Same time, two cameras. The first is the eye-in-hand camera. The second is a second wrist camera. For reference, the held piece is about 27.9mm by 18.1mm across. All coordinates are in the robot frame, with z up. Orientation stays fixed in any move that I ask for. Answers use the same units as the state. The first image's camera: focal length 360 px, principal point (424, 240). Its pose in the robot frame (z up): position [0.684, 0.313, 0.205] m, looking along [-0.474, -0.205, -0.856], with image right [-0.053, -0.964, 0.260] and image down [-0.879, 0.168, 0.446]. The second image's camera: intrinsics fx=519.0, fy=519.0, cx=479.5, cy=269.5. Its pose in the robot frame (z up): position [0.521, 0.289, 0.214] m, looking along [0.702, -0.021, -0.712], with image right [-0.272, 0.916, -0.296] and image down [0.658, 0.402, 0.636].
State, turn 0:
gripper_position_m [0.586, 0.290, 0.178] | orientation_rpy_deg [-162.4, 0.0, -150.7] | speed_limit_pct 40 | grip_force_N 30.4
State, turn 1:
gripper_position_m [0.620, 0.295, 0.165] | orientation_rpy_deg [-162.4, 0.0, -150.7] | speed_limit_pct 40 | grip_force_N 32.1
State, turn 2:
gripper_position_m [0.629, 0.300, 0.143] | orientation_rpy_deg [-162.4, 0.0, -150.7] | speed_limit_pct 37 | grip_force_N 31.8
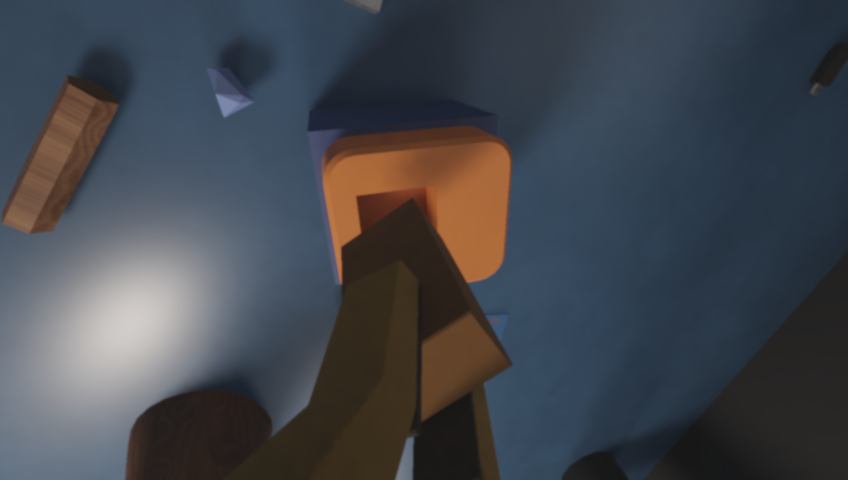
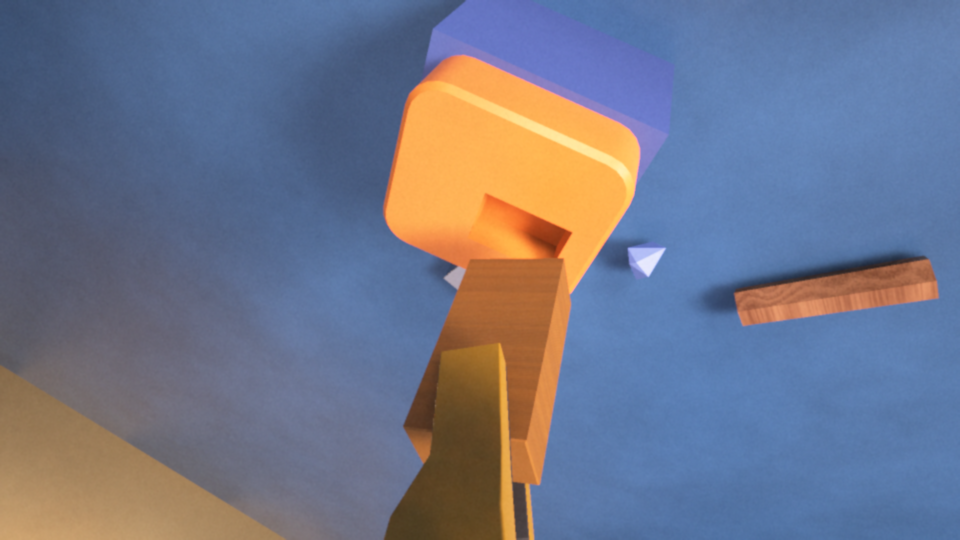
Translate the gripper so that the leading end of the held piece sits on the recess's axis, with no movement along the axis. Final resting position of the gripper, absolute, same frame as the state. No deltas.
[0.629, 0.294, 0.143]
